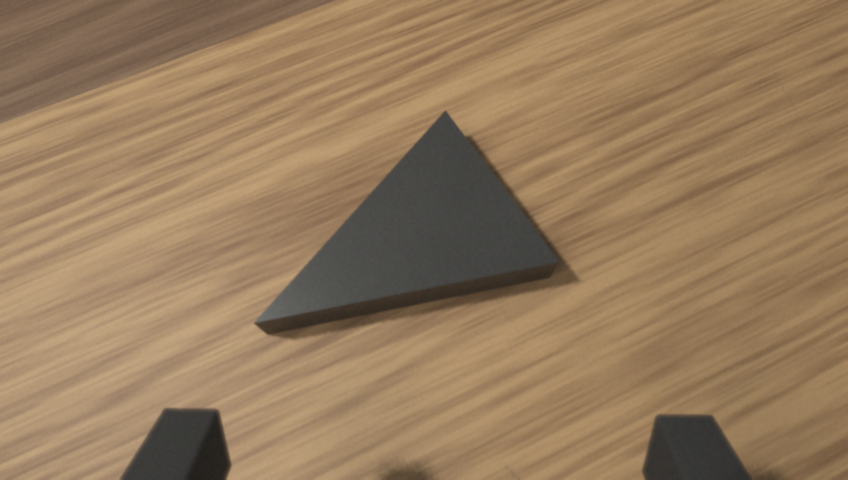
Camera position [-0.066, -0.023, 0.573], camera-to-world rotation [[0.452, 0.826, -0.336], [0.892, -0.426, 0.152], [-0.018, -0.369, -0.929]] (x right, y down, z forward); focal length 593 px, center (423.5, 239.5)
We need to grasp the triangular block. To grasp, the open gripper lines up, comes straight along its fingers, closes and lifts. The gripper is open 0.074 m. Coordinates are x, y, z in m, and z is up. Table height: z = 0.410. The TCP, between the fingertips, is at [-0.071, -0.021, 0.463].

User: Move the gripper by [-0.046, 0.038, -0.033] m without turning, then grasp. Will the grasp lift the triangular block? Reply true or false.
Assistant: false

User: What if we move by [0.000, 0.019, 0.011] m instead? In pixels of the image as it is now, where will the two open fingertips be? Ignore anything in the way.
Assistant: [310, 381] and [768, 386]

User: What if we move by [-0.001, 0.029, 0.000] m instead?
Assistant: [373, 357] and [779, 361]

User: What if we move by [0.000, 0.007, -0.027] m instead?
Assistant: [296, 431] and [633, 435]

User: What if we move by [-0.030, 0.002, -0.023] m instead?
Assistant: [220, 317] and [543, 319]

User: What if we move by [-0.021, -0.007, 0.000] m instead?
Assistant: [153, 350] and [551, 354]
